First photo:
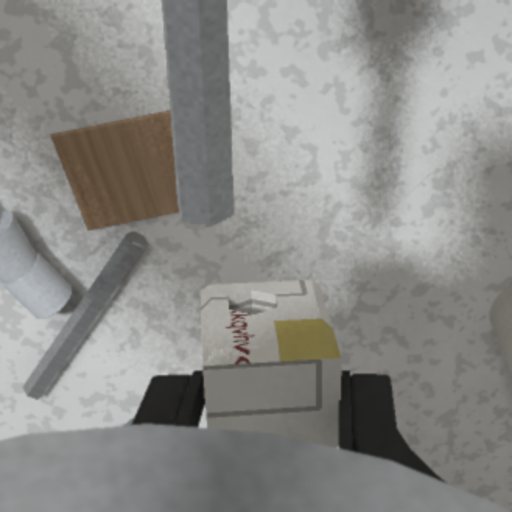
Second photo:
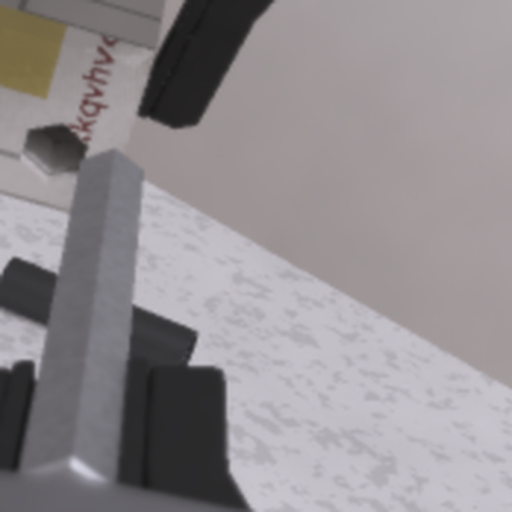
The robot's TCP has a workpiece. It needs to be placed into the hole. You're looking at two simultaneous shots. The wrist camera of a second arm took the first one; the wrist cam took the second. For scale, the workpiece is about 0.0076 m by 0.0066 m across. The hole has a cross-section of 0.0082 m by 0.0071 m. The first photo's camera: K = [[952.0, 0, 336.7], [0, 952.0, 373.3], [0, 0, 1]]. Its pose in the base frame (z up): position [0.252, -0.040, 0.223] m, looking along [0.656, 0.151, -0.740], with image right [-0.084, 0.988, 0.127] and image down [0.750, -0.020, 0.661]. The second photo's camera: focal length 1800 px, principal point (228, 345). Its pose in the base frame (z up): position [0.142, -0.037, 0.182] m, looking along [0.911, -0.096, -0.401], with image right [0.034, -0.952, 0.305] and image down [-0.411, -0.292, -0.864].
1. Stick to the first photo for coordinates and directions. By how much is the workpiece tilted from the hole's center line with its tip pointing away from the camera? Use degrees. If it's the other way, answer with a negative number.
13
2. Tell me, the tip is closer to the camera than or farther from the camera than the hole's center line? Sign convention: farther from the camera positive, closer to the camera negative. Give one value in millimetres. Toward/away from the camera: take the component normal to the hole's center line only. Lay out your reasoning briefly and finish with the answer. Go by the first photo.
The first photo: tip at (206, 212), hole at (253, 302)
The second photo: tip at (109, 181), hole at (54, 153)
Let g be the gap along the axis, d the offset away from the first photo's camera, and s the offset to the right in the first photo
s ≈ -5.7 mm
In the first photo it looks 11.5 mm out along the axis: 0.9 g + 0.43 d + 0.01 s = 11.5
In the second photo it looks 1.4 mm out along the axis: 0.52 g + 0.85 d - 0.04 s = 1.4
Solving: g = 17.2 mm, d = -9.2 mm
So: -9.2
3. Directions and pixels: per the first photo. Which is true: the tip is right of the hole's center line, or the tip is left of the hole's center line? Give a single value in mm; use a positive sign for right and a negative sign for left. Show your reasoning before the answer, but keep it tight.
Tip at (206, 212), hole at (253, 302)
Gap along the axis ≈ 17.2 mm
Pushed straight in, it lands at (213, 332)
Its miss has a component of 41.0 px left
Scale that way ≈ 7.19 px/mm
Offset = 41.0 / 7.19 = 5.7 mm
So: -5.7
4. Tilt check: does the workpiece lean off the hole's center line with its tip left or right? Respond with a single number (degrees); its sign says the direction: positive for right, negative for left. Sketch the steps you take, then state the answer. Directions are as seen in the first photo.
Tip at (206, 212)
20 mm back along its center line: (197, 61)
If it were straight, that would be at (196, 48)
The difference has a component of 1.6 px right
At about 8.85 px/mm, that's 1.6 / 8.85 = 0.2 mm
Its tail end leans asin(0.2 / 20) = 1° that way, so its tip points left
So: -1
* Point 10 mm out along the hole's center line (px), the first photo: (250, 237)
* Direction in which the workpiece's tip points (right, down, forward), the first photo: [-0.05, 0.73, 0.68]
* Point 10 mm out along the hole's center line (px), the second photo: (42, 199)
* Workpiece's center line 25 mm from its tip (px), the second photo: (97, 267)
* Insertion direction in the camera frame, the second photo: [0.05, -0.59, 0.81]
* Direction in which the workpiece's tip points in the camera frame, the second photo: [-0.02, -0.40, 0.92]
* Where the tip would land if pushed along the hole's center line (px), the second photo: (125, 101)
